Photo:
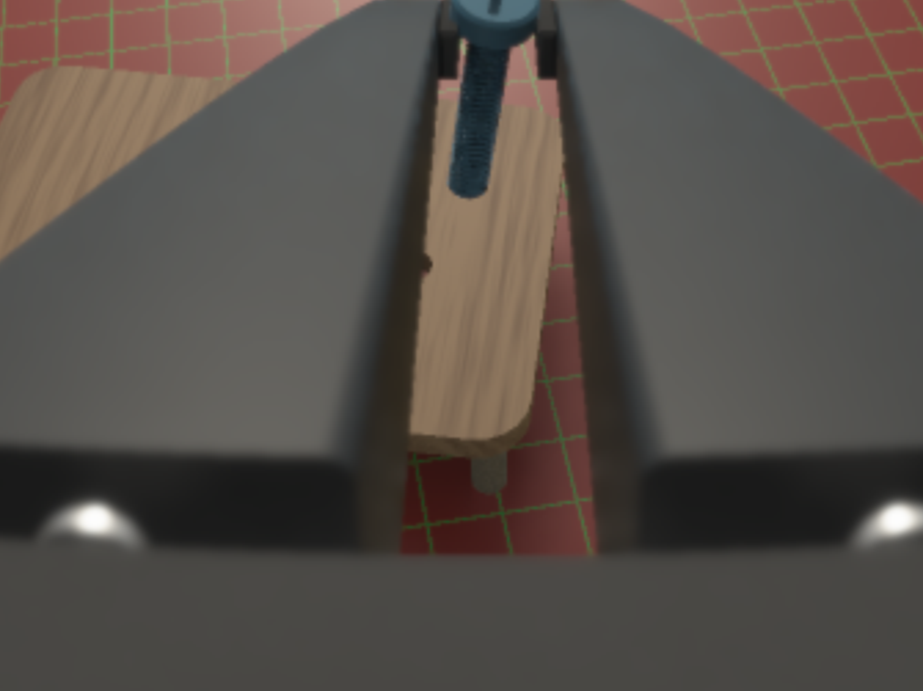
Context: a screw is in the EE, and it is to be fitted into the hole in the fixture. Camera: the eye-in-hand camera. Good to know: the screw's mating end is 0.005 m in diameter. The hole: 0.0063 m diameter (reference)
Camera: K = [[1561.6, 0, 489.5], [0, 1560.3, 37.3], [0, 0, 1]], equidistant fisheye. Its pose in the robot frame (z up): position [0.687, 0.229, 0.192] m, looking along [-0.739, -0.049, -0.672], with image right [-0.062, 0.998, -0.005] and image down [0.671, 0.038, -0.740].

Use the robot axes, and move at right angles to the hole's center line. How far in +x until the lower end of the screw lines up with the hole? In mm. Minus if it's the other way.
-16.6

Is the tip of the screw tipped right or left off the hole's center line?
Left

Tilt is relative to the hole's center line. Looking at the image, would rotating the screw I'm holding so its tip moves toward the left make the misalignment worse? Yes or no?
Yes

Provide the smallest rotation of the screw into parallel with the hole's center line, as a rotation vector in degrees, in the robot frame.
[7, 0, 0]

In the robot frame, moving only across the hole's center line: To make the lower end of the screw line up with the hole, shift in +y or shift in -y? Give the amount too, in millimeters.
10.0 mm -y

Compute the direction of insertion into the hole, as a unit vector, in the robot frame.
[0.00, 0.00, -1.00]

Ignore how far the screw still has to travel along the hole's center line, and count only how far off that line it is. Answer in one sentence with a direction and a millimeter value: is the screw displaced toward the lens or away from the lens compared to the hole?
It is displaced 17.7 mm toward the lens.

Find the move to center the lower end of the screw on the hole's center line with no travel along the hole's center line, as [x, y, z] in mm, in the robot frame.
[-16.6, -10.0, 0.0]

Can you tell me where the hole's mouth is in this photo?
[410, 264]

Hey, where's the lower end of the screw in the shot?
[467, 184]

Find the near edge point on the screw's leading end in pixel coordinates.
[468, 200]

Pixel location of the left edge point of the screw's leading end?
[447, 184]

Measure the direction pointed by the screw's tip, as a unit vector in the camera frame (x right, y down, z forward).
[-0.11, 0.73, 0.67]

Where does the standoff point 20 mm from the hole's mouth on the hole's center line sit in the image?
[403, 169]

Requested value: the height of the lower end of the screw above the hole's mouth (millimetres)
35.9

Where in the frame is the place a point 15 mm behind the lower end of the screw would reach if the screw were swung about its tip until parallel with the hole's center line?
[465, 94]

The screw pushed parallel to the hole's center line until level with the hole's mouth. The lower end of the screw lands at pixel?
[471, 362]
